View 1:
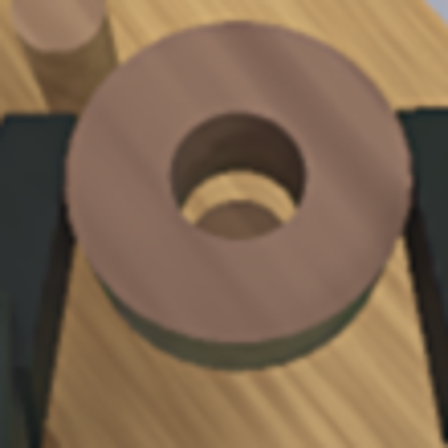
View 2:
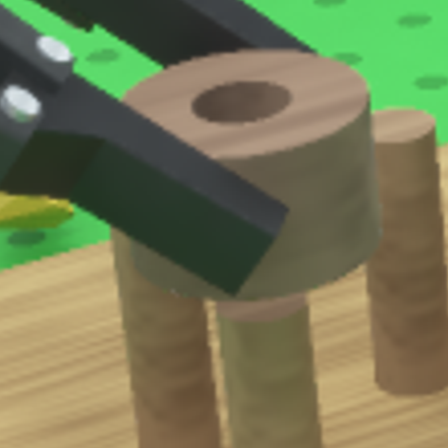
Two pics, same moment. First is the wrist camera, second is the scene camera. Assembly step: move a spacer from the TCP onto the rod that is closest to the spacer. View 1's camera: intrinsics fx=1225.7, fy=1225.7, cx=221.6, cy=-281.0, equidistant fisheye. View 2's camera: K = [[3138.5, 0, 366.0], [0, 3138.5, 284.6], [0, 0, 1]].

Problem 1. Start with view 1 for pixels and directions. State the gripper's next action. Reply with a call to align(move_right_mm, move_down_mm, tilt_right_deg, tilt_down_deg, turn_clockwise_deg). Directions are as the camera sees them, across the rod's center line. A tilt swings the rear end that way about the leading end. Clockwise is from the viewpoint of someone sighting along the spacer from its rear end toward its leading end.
align(0.0, 0.3, 0, 0, 0)
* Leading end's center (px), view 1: [239, 228]
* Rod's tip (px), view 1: [239, 248]
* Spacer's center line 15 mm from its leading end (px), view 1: [238, 191]
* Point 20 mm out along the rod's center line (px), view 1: [238, 203]
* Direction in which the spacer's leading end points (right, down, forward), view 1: [0.02, 0.62, 0.78]
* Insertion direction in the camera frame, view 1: [0.02, 0.62, 0.78]
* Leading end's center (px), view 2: [257, 243]
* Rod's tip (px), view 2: [261, 300]
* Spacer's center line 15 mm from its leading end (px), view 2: [245, 140]
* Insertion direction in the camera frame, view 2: [0.08, 0.88, 0.46]
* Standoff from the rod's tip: 8.6 mm
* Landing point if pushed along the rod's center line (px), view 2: [263, 300]
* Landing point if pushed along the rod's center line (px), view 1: [239, 246]
